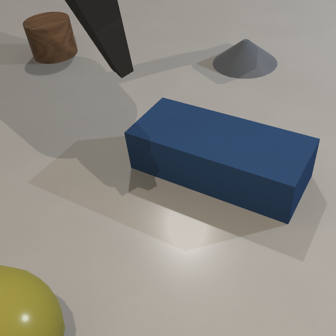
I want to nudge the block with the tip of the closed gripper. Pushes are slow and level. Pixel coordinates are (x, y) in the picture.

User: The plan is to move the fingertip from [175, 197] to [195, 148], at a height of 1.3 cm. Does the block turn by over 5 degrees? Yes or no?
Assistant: Yes
